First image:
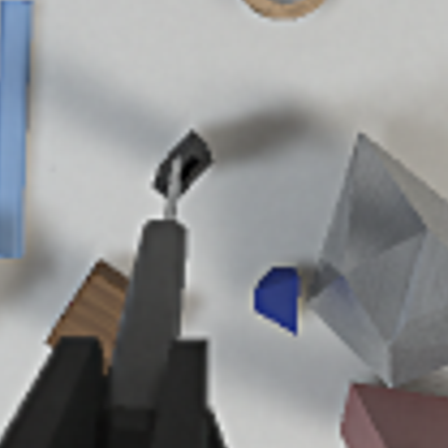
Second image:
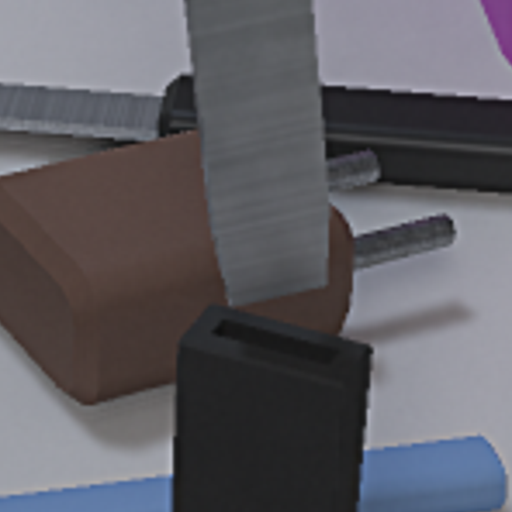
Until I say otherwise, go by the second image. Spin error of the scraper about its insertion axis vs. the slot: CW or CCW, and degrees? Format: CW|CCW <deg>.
CCW 38
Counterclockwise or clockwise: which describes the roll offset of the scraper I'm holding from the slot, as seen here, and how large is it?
Counterclockwise, 38°.
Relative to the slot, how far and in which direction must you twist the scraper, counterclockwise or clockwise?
Twist it 38° clockwise.
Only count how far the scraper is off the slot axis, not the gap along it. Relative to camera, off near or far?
Far
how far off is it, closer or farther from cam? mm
farther, 1.5 mm
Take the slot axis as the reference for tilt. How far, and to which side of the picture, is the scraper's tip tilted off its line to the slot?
8° to the right
